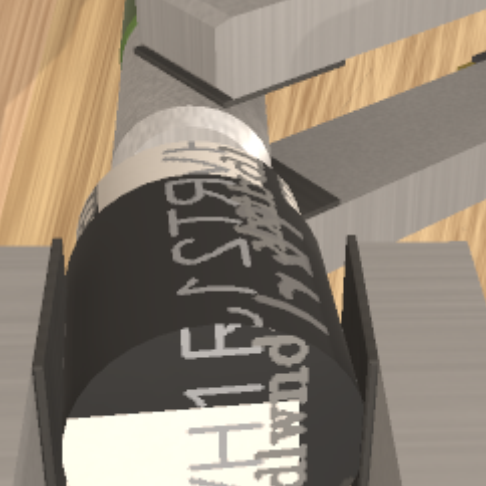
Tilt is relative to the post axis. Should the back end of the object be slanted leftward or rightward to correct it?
It should be slanted leftward.
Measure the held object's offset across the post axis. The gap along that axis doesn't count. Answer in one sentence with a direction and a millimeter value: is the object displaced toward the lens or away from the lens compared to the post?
It is displaced 6.2 mm toward the lens.
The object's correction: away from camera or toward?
Away from the camera.
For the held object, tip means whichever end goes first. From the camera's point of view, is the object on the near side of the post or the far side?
The near side.
